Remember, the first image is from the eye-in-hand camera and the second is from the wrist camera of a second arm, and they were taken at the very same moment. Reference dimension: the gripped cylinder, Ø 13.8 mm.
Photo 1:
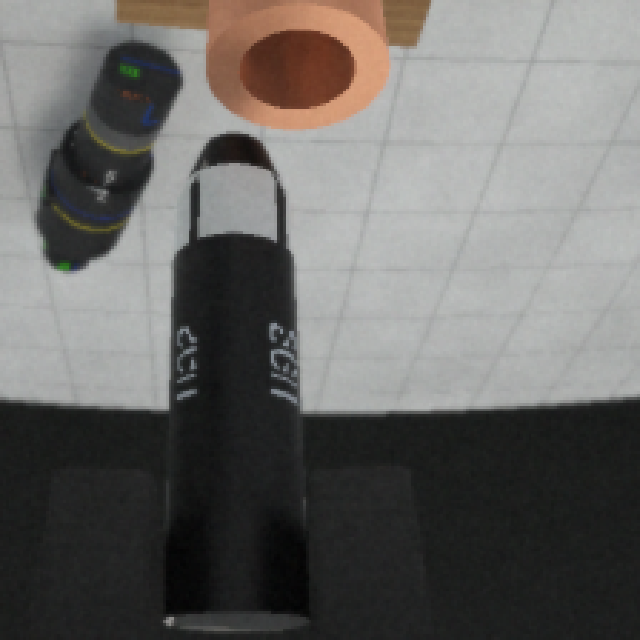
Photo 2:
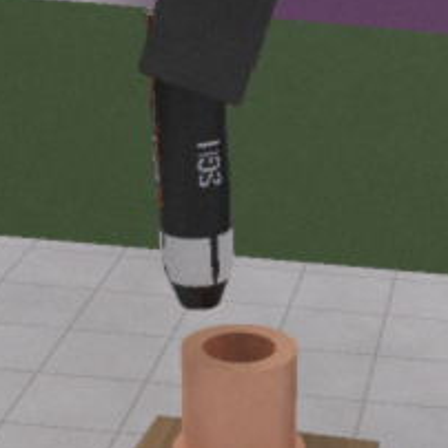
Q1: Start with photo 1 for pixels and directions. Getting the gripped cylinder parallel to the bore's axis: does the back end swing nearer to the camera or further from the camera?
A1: nearer
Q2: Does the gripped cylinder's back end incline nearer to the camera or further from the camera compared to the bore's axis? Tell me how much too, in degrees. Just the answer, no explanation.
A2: further, 2.4 degrees
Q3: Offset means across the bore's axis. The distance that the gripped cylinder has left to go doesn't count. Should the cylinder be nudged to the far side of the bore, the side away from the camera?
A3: No
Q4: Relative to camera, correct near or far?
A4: Near
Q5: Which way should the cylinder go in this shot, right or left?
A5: It should go right.
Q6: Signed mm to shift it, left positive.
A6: -7.9 mm
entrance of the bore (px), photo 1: [297, 71]
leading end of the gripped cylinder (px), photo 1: [234, 151]
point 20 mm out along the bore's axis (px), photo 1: [303, 206]
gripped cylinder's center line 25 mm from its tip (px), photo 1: [234, 335]
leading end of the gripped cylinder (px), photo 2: [200, 302]
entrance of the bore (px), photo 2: [239, 347]
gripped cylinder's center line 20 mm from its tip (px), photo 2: [194, 206]
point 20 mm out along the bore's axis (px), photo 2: [239, 251]
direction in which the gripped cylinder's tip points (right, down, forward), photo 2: [-0.04, 0.88, 0.47]
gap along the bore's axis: 5.5 mm
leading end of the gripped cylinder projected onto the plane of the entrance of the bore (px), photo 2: [200, 328]
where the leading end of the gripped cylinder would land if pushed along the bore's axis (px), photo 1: [234, 117]
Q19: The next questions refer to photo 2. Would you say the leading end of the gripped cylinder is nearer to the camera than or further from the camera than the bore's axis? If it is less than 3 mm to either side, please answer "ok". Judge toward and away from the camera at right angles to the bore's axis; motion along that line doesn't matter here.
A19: further
